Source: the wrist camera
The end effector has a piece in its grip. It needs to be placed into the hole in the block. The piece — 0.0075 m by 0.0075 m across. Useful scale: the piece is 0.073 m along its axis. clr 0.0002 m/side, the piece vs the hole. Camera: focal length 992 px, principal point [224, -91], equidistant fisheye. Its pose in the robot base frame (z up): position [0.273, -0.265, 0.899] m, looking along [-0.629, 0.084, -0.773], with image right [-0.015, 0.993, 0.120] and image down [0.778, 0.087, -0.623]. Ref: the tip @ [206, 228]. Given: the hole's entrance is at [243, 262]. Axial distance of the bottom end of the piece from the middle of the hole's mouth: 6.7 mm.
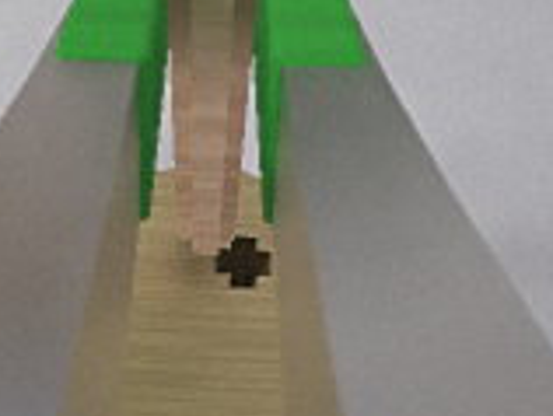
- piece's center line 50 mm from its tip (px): [211, 37]
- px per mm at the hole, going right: 7.1
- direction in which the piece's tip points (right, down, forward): [-0.02, 0.63, 0.78]
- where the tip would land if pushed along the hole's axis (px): [201, 244]
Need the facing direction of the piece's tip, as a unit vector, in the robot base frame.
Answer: [0.00, 0.10, -1.00]
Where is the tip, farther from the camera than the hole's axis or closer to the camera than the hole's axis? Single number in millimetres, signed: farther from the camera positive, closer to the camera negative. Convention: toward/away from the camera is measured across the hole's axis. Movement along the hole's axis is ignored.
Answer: 0.3
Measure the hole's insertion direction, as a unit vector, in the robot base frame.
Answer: [0.00, 0.00, -1.00]
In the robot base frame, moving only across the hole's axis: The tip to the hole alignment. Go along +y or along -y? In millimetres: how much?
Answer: +y, 6.1 mm
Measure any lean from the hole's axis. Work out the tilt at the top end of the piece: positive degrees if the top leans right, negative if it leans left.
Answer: -5.2°
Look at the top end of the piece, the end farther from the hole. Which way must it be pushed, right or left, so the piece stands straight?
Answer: Right
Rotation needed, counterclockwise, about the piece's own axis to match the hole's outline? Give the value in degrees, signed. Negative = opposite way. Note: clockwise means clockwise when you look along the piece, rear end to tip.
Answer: 0.0
